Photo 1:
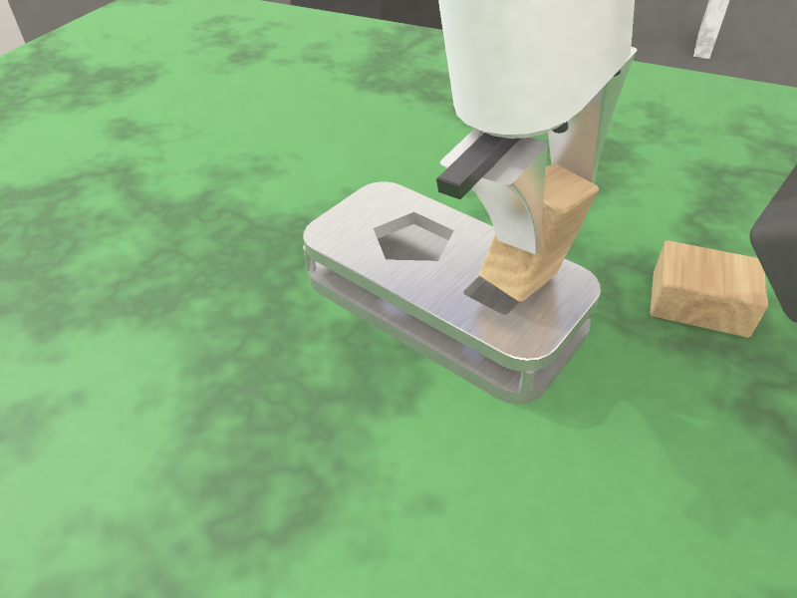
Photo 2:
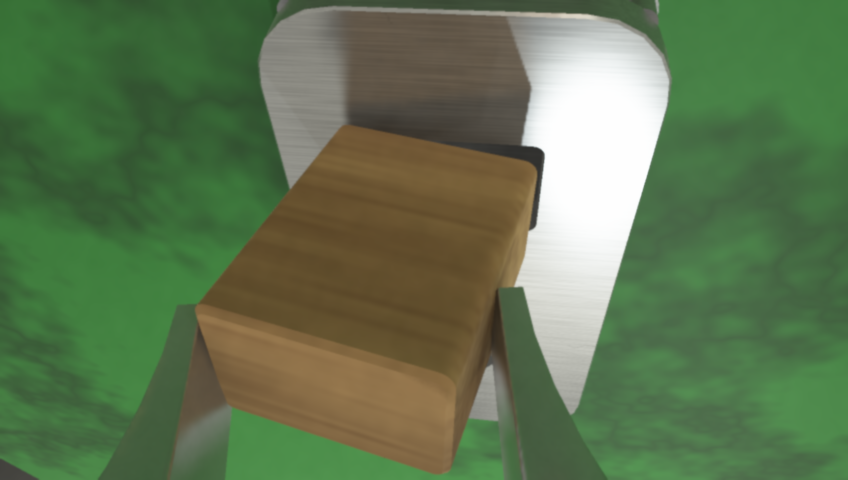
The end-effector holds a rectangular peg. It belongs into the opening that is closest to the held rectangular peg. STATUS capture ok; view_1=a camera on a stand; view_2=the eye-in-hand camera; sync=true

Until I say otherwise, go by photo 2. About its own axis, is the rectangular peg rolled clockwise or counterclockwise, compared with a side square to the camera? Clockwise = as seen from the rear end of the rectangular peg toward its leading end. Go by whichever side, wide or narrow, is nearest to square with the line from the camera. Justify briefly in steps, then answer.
Across its leading end, its midline runs from [348, 173] to [526, 213]
Square to the camera, that would run from [352, 147] to [516, 237]
So it's rolled about 21° counterclockwise
Final answer: Counterclockwise
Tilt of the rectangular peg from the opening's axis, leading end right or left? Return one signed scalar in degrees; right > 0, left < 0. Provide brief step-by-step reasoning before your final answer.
Leading end at [434, 192]
30 mm back along its center line: [365, 319]
If it were straight, that would be at [409, 344]
The difference has a component of 47.0 px left
At about 7.11 px/mm, that's 47.0 / 7.11 = 6.6 mm
Its rear end leans asin(6.6 / 30) = 13° that way, so its leading end points right
Final answer: +13
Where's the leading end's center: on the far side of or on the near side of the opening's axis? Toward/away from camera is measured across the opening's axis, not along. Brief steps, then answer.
Photo 2: leading end at [434, 192], opening at [446, 186]
Photo 1: leading end at [518, 274], opening at [504, 282]
Let g be the gap along the axis, d the offset away from photo 2's camera, and s the offset to the right in photo 2
s ≈ -1.9 mm
In photo 2 it looks 1.3 mm out along the axis: 0.72 g + 0.7 d + 0.01 s = 1.3
In photo 1 it looks 5.0 mm across the axis (right is positive): -0.84 d - 0.55 s = 5.0
Solving: g = 6.4 mm, d = -4.7 mm
Final answer: Near side
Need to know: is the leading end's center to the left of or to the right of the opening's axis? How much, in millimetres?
1.9 mm left
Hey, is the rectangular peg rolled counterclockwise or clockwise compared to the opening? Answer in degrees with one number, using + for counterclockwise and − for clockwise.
-1
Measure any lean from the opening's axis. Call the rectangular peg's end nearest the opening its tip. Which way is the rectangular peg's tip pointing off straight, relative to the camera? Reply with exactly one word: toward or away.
away
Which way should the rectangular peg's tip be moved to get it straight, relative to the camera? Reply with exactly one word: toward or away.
toward
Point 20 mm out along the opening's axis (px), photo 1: [510, 246]
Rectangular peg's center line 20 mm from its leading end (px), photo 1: [536, 236]
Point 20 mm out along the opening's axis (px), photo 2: [433, 274]
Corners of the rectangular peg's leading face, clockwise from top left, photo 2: [344, 125], [533, 164], [520, 256], [352, 216]
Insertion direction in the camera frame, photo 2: [0.13, -0.76, 0.63]
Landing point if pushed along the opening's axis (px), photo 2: [439, 166]
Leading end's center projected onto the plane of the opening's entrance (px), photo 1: [516, 285]
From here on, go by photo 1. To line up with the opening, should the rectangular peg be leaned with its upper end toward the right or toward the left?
Its upper end should be leaned toward the left.
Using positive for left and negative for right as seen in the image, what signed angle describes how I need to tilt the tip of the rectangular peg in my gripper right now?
-12°
